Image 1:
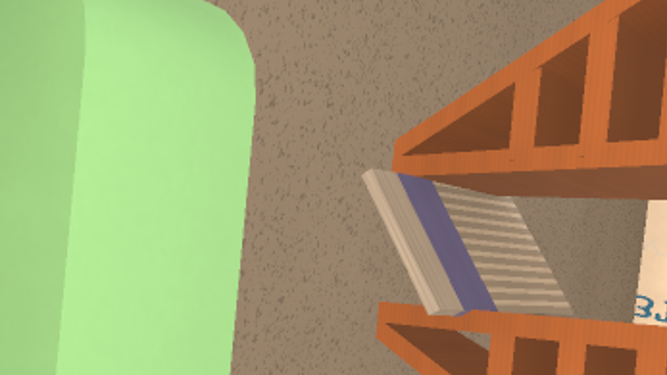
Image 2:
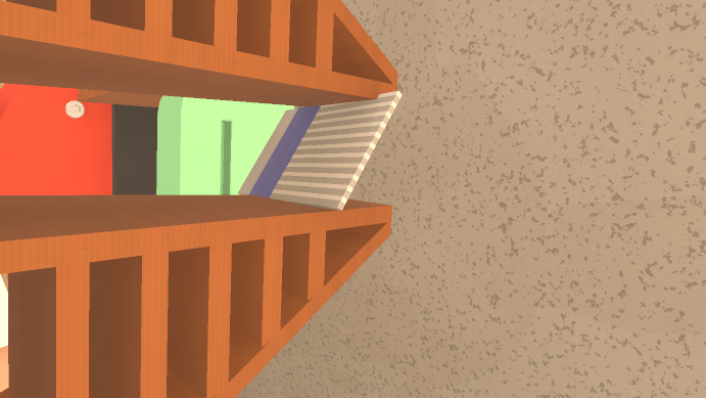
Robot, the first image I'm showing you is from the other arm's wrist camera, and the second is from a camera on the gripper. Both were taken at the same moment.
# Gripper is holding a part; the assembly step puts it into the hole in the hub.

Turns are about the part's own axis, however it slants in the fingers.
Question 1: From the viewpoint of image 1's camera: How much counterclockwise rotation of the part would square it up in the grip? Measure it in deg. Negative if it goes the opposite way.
-31
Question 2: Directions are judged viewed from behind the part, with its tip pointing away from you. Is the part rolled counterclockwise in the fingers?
no
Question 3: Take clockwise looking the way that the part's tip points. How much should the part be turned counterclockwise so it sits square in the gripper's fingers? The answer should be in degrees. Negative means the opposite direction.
31
